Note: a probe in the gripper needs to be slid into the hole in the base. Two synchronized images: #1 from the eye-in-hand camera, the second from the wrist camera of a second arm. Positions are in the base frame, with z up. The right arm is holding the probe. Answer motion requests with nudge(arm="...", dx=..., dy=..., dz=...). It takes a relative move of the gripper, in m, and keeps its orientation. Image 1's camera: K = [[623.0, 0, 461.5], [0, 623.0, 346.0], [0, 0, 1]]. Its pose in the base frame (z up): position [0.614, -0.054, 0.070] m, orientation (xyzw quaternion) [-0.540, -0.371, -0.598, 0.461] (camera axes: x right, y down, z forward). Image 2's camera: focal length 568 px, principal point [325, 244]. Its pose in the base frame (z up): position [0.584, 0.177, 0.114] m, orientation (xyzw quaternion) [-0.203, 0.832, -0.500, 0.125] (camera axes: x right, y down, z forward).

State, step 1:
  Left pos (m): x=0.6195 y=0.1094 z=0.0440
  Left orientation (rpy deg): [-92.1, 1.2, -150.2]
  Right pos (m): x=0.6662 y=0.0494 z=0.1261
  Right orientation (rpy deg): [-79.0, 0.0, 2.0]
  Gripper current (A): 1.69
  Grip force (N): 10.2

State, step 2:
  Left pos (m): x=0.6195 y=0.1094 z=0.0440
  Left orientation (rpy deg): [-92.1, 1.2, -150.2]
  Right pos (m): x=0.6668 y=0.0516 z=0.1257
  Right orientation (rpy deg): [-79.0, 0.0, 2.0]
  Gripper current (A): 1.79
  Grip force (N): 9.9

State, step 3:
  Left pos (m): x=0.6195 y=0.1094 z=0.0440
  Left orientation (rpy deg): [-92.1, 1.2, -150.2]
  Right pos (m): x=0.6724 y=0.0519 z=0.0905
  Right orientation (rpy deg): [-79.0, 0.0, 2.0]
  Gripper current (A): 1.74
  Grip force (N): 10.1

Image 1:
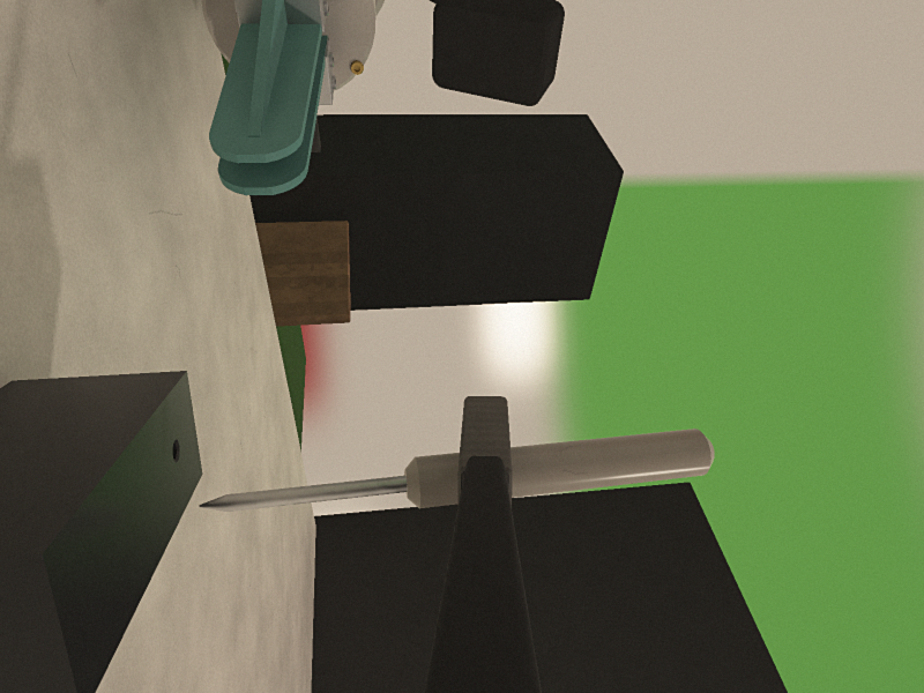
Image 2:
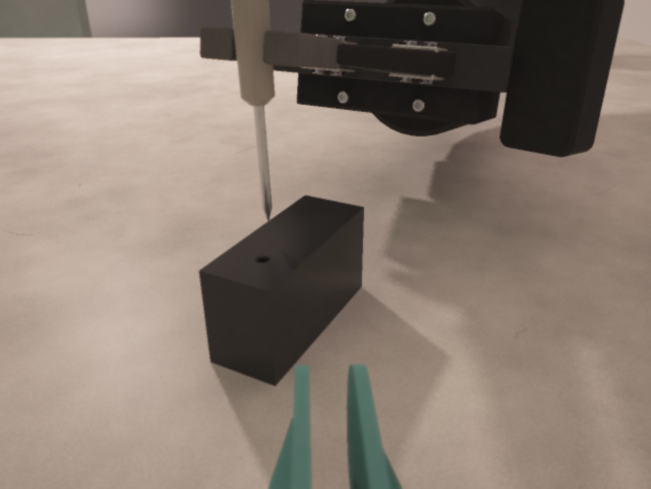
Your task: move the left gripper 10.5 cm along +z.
nudge(arm="left", dx=0.0000, dy=0.0000, dz=0.1050)
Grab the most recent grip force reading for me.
10.1 N
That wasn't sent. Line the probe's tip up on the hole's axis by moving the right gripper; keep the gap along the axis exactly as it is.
nudge(arm="right", dx=-0.0052, dy=0.0118, dz=0.0000)
